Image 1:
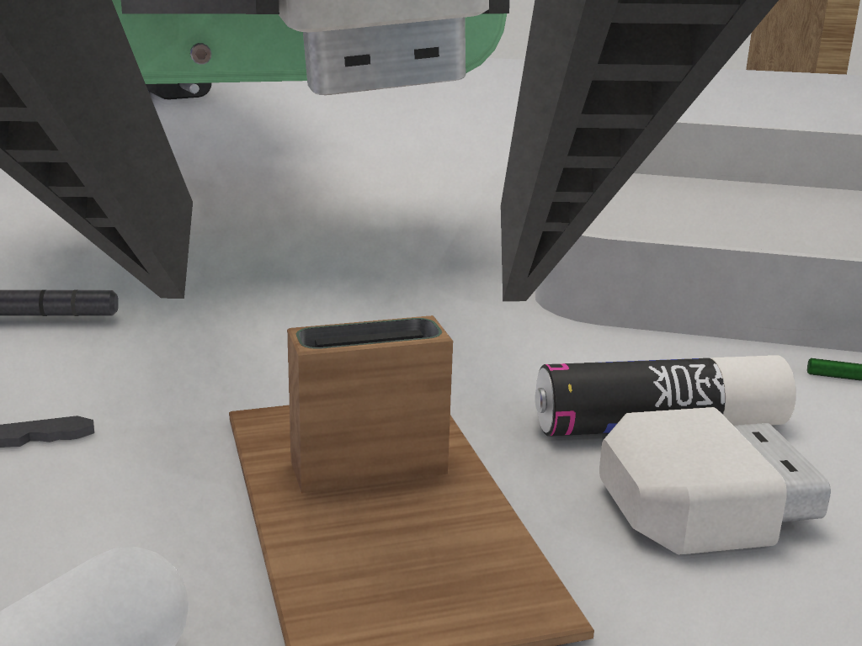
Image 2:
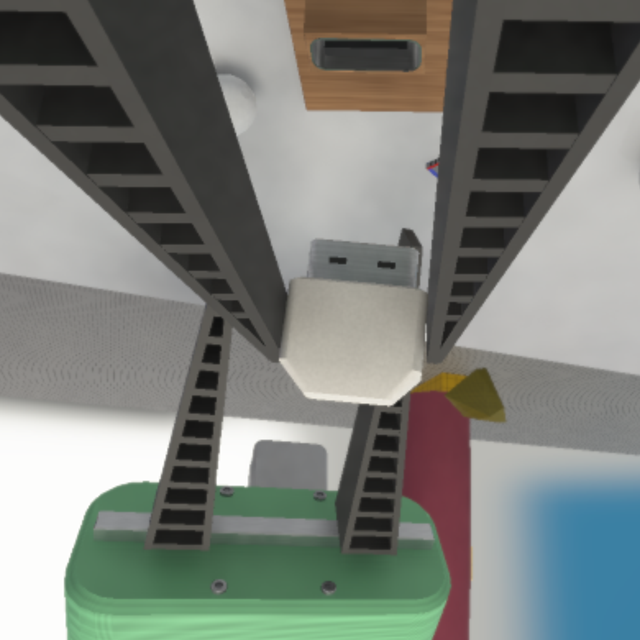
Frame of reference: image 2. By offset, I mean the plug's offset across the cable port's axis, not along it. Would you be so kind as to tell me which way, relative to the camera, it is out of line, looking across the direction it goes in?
Away from the camera
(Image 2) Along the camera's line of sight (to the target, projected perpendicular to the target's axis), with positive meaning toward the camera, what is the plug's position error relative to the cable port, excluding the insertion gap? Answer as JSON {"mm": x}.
{"mm": -8.2}
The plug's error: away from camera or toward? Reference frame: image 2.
Away from the camera.
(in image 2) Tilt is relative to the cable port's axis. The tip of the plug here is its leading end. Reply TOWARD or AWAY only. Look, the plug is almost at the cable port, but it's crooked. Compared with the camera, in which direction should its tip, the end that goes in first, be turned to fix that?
AWAY
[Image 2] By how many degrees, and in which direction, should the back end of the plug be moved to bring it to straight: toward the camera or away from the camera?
5°, toward the camera
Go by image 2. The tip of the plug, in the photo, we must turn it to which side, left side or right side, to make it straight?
left
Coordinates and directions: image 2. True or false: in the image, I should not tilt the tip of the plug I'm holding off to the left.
False
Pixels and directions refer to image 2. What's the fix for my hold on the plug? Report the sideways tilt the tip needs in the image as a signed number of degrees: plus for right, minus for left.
-5°
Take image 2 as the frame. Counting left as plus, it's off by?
-1.0 mm
